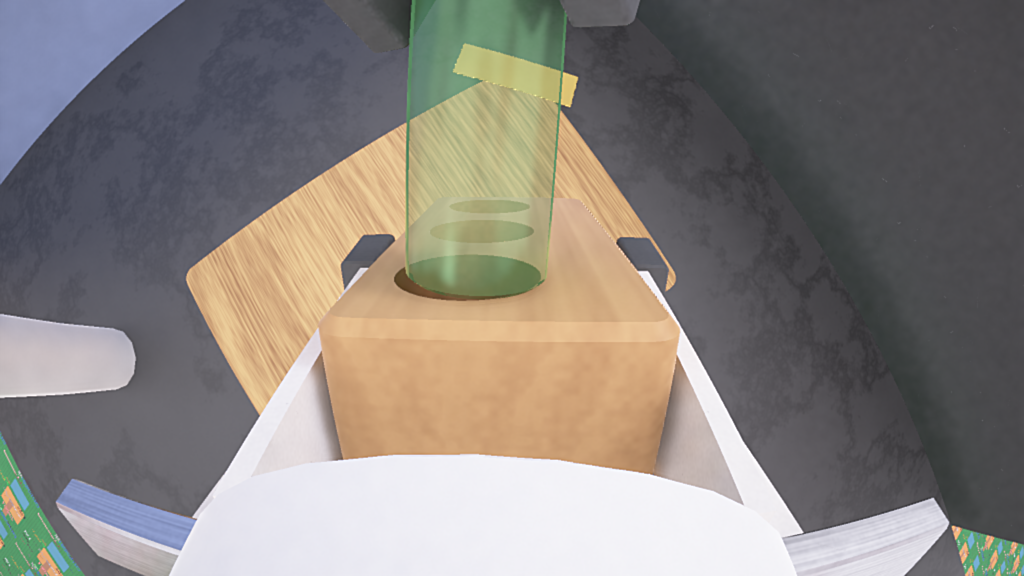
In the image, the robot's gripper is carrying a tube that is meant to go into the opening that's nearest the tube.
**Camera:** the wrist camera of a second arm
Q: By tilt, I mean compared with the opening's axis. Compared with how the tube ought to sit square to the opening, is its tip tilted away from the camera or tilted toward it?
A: Away from the camera
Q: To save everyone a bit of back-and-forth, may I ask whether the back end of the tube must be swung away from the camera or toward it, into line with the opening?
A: Away
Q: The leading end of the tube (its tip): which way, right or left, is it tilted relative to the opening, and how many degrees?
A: Left, 3°
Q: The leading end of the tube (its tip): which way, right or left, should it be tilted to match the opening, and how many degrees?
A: Right, 3°
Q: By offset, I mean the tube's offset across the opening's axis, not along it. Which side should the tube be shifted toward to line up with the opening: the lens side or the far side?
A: the far side
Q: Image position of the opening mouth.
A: (467, 274)
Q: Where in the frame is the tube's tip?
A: (476, 274)
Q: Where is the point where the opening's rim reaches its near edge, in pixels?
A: (467, 300)
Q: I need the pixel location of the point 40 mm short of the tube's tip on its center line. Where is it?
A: (488, 29)
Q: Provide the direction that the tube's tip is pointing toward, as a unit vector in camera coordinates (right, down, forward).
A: [-0.06, 0.93, 0.36]
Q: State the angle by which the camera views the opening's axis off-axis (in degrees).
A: 72 degrees
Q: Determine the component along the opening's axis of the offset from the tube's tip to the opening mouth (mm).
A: 0.8 mm
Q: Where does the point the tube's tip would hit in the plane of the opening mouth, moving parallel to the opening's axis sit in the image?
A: (476, 278)
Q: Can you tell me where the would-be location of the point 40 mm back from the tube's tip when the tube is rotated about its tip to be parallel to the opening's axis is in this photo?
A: (476, 31)
